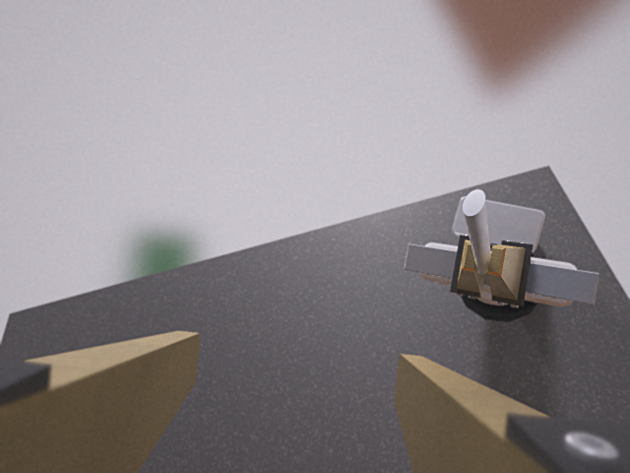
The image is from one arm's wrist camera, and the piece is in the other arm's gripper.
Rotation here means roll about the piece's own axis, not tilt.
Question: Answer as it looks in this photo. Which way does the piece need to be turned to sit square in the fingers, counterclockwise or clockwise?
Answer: Counterclockwise

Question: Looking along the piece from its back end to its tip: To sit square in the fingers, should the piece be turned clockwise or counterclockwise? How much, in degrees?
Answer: Clockwise, 14°

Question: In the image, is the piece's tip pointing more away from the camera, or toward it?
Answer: Toward
